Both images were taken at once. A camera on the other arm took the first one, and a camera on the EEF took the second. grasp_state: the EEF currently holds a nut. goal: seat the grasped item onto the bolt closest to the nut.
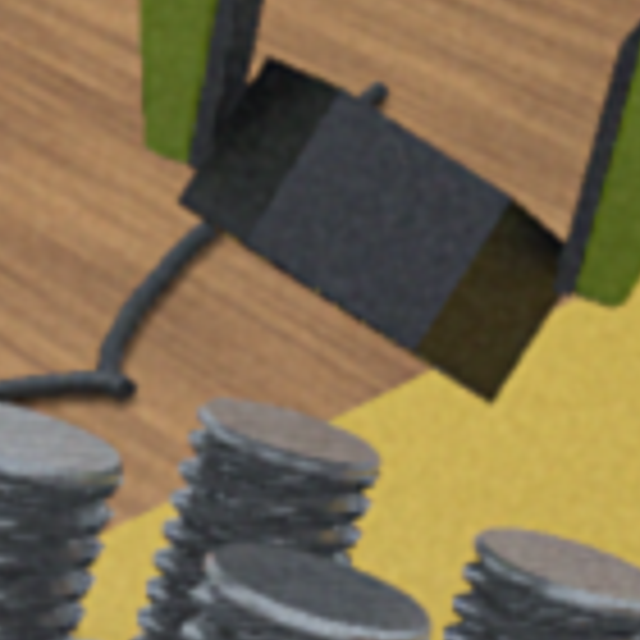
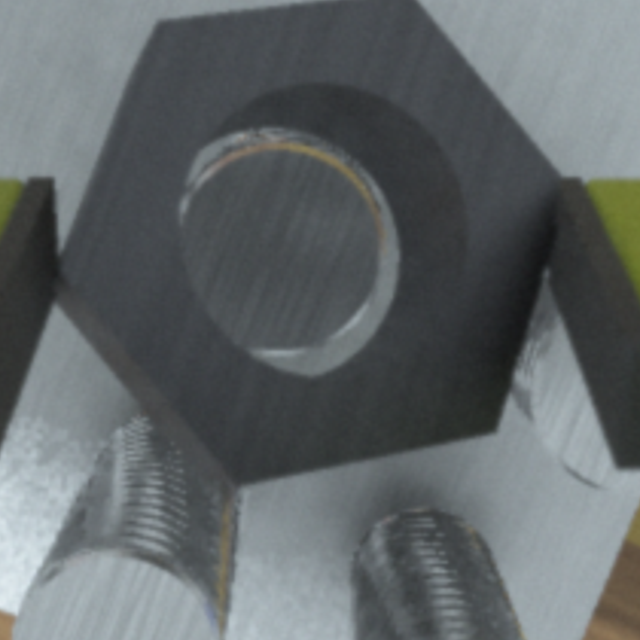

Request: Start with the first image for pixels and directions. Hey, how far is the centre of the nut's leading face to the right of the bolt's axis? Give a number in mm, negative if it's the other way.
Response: 0

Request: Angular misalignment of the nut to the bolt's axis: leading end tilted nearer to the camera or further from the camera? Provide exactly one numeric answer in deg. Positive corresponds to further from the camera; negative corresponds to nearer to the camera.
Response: -10

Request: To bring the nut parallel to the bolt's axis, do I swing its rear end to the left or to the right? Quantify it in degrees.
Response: left, 16°

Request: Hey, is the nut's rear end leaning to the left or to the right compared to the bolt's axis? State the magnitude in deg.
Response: right, 16°

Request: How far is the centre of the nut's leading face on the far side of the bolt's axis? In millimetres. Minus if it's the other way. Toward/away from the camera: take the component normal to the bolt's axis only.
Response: 2

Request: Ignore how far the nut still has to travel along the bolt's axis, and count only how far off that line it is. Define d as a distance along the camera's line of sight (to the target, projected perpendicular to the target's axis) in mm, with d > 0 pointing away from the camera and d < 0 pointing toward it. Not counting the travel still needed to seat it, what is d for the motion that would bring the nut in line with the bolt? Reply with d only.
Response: -2

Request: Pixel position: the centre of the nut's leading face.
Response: [333, 304]

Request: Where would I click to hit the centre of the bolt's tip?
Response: [291, 430]

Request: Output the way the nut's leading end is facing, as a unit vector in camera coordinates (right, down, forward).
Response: [-0.54, 0.84, 0.10]

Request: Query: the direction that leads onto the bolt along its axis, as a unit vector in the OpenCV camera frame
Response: [-0.28, 0.92, 0.29]

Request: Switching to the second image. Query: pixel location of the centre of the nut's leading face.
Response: [276, 253]

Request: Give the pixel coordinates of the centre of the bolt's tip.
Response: [278, 250]

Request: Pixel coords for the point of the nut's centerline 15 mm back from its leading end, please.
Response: [312, 234]

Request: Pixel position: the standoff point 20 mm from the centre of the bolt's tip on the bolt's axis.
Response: [274, 277]

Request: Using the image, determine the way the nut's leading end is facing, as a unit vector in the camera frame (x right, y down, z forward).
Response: [-0.23, 0.17, 0.96]

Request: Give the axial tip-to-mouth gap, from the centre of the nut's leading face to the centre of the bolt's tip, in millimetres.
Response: 16 mm

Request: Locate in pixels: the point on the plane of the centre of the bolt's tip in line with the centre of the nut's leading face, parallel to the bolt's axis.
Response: [279, 234]

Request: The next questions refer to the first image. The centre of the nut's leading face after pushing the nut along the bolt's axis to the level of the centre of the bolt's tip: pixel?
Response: [296, 428]
